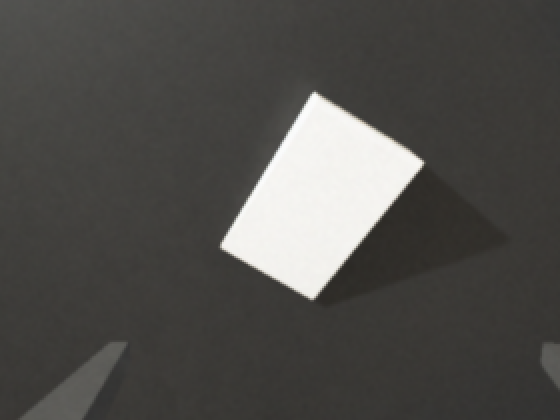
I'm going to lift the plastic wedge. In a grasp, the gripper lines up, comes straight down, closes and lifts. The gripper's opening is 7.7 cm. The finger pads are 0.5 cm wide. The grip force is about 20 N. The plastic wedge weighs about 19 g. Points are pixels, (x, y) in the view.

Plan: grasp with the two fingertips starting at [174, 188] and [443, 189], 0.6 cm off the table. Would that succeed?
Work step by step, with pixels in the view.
Way in: clear.
The fingers overlap it by 1.2 cm from their tips.
Width at the pads: 3.8 cm
Once gripped, the pads press on it about 25° from head-on.
Weight: about 19 g
Center of mass: [326, 184], 0.2 cm horizontally from the middle of where it's gripped
The pads can hold that.
Answer: Yes.
